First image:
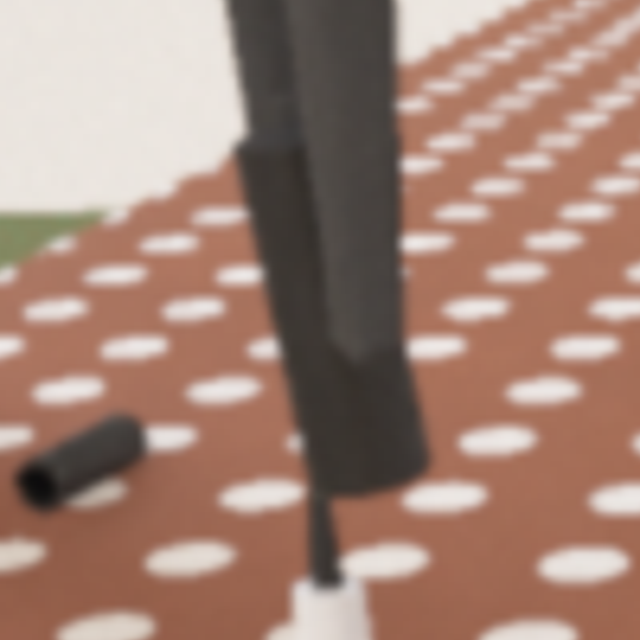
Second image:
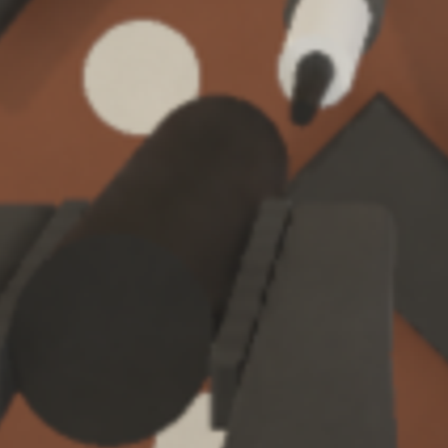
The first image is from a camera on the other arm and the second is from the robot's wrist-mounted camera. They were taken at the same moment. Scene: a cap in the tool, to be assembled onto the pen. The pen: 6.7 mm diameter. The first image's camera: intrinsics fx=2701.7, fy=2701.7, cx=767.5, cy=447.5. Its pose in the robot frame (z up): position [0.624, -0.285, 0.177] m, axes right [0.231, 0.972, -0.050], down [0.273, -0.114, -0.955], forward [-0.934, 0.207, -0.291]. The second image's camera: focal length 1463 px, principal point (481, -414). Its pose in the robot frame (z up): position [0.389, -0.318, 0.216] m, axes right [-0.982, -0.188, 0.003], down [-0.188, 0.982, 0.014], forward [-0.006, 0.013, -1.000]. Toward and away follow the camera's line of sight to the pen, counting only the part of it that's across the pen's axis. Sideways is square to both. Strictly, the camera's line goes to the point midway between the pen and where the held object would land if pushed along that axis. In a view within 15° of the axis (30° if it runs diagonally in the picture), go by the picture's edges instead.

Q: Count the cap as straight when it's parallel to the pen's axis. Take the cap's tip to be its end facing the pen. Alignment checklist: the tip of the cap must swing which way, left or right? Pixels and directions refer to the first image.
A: left
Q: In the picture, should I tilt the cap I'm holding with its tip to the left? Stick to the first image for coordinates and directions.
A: Yes
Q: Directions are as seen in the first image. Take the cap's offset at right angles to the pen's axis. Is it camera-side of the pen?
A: Yes.
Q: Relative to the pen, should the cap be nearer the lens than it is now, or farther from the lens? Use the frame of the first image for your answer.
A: Farther
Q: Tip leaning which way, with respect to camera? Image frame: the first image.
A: Away from the camera.
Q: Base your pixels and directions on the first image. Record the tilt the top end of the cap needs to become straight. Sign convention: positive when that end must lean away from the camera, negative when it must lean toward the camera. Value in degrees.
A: 2°
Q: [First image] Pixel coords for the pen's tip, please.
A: (317, 487)
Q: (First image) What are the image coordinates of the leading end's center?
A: (371, 476)
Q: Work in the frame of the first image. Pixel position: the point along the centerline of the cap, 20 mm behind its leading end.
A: (322, 255)
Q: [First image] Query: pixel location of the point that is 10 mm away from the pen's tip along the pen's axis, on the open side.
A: (306, 378)
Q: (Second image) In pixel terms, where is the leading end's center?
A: (216, 168)
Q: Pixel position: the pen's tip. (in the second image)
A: (301, 113)
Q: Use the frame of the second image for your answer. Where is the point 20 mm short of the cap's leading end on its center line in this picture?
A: (155, 267)
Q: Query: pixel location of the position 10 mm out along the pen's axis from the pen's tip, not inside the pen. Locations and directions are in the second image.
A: (284, 168)
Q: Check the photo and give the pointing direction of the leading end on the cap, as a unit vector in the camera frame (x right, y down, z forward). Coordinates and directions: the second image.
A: [0.00, 0.10, 0.99]
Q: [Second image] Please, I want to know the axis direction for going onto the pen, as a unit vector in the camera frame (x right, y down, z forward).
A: [0.00, -0.01, 1.00]
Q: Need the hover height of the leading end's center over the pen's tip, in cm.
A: 0.21 cm
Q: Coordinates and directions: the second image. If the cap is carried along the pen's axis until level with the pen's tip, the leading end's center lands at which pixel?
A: (221, 157)
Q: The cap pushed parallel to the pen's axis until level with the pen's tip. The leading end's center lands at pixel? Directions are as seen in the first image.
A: (373, 499)
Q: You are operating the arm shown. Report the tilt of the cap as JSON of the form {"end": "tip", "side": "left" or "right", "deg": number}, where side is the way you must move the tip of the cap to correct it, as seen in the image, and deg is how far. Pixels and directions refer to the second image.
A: {"end": "tip", "side": "left", "deg": 3}
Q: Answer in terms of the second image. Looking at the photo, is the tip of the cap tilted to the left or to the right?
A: To the right.
